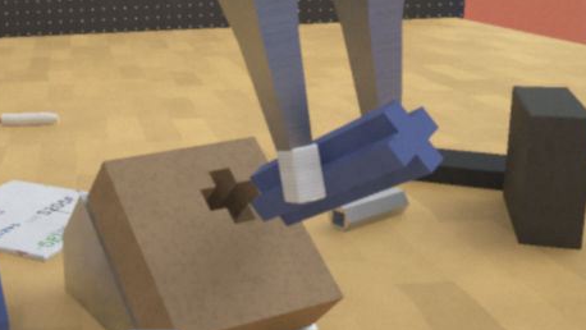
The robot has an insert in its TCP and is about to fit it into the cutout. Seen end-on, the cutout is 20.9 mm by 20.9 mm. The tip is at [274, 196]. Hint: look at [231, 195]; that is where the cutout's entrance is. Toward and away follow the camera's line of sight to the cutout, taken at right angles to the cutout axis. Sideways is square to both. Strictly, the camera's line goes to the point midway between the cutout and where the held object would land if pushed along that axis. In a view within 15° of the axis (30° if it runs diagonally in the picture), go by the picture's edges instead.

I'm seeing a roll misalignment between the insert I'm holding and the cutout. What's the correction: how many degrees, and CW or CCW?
27° CW
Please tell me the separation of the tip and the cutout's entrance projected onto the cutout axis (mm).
13 mm
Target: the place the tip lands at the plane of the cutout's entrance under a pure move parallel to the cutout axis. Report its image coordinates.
[257, 216]
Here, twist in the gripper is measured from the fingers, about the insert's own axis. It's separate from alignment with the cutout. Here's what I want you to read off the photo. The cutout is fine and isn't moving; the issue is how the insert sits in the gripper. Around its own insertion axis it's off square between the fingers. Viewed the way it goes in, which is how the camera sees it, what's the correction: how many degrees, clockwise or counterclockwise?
25 degrees clockwise
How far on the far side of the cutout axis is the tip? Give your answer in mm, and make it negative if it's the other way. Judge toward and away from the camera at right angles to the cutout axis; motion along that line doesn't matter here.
-1
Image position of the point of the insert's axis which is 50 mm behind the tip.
[392, 144]
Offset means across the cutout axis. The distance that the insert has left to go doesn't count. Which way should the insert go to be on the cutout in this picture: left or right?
left
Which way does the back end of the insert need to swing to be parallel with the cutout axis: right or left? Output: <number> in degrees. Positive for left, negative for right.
18
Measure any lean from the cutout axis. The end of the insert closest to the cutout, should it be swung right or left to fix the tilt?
It should be swung right.
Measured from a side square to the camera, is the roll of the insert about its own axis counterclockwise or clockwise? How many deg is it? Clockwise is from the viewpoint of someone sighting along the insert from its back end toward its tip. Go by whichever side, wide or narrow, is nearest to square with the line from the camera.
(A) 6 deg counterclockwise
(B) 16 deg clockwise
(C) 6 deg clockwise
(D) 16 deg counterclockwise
D
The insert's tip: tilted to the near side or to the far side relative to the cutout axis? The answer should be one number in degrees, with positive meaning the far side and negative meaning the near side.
5
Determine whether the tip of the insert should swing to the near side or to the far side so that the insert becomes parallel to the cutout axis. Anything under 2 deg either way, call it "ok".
Near side
